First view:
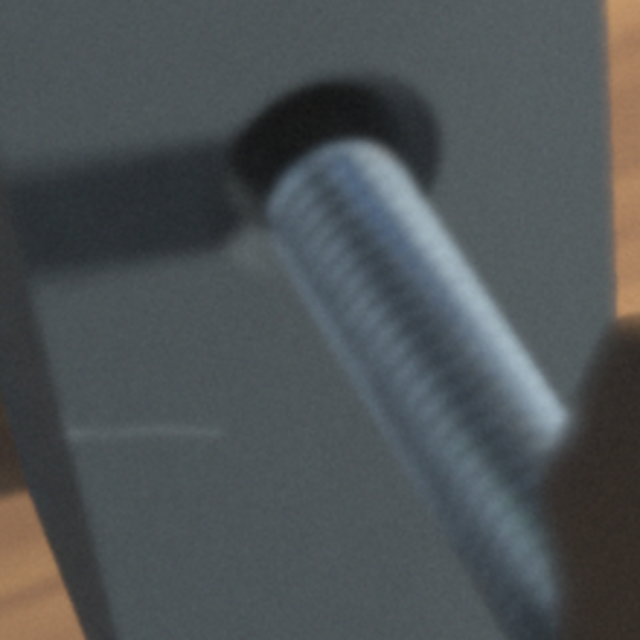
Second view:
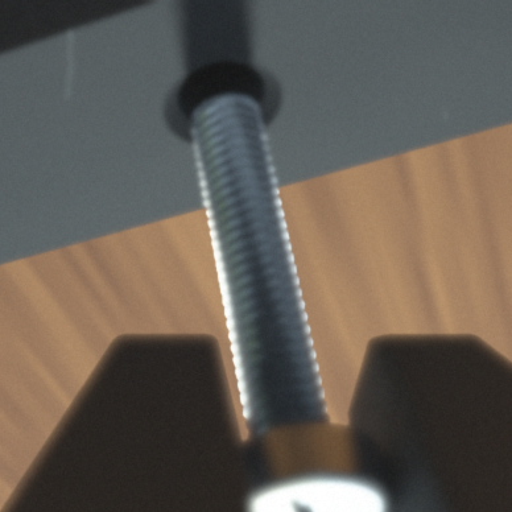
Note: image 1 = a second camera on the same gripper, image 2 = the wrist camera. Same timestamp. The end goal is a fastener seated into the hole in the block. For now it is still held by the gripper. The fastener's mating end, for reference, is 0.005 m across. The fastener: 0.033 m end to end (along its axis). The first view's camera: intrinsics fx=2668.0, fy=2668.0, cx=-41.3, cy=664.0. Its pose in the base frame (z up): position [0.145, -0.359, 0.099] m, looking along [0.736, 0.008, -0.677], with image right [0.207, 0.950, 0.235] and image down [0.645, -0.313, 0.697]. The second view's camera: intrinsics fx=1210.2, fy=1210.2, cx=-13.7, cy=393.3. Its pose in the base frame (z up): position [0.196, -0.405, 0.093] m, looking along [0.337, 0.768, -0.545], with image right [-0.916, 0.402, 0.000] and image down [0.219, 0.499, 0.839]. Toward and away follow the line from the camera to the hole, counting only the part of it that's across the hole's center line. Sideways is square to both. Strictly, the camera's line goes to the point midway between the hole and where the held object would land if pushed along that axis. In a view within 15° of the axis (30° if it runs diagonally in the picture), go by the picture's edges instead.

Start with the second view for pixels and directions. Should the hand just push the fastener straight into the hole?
Not yet. Tilt the fastener's tail end 2 deg to the left, pivoting on its tip. Then guide it straight in.
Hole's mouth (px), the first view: (324, 177)
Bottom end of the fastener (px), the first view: (333, 200)
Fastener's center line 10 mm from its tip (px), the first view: (440, 372)
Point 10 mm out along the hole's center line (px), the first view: (425, 354)
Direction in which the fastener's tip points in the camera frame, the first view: [-0.24, -0.67, 0.70]
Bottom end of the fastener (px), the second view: (224, 117)
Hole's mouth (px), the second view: (222, 105)
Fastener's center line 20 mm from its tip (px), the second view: (270, 341)
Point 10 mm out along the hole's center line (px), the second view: (237, 207)
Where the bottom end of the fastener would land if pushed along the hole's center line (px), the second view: (222, 103)
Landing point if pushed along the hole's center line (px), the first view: (319, 176)
